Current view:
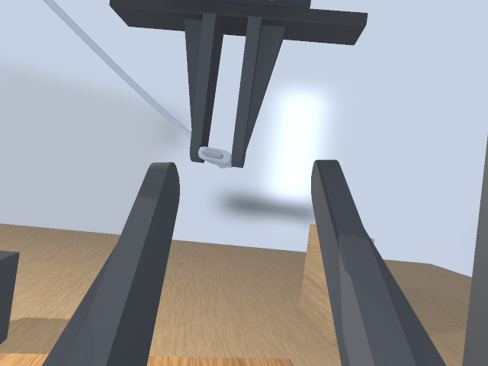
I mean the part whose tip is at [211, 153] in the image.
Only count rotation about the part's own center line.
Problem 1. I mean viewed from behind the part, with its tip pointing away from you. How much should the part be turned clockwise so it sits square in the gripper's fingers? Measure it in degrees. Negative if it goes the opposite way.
4
